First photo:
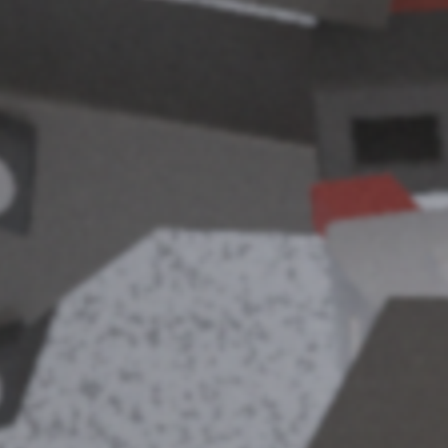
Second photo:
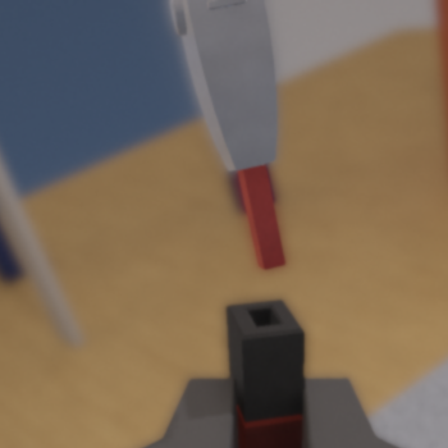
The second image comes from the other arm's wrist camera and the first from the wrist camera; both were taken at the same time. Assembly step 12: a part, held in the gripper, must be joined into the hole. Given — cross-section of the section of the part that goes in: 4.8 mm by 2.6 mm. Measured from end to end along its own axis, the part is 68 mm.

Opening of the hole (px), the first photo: [395, 141]
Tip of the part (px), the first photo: [350, 199]
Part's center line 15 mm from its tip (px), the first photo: [416, 275]
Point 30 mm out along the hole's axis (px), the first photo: [389, 383]
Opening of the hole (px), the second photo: [263, 315]
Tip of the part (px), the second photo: [272, 266]
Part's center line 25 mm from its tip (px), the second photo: [219, 17]
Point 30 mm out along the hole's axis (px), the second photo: [258, 30]
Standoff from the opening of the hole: 7.0 mm
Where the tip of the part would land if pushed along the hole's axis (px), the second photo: [272, 324]
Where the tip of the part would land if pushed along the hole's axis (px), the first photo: [353, 150]

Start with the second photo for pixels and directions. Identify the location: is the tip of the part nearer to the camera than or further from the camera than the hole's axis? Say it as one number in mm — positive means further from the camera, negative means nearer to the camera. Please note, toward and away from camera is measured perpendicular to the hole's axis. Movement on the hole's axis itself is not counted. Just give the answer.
-2.4

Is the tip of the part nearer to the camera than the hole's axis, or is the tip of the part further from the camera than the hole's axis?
Nearer

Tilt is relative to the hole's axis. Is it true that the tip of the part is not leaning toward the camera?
No

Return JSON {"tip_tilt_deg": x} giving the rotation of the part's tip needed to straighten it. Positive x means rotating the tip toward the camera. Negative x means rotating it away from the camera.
{"tip_tilt_deg": -14}

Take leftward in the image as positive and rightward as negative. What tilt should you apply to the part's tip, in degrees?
11°

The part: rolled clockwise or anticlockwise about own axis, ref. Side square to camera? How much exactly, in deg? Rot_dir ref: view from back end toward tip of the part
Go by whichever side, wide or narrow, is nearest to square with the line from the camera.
Anticlockwise, 9°

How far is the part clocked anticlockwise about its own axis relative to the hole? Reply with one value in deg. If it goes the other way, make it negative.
-2

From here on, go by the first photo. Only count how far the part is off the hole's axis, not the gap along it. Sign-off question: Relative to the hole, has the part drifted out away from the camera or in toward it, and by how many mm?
Out away from the camera, 0.8 mm
